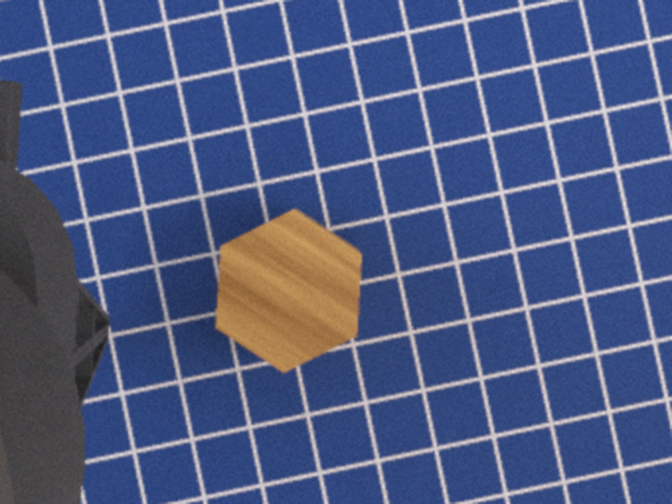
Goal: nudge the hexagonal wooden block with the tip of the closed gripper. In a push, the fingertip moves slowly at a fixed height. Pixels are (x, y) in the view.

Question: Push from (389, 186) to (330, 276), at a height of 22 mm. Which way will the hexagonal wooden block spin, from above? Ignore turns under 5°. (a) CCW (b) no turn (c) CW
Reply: c
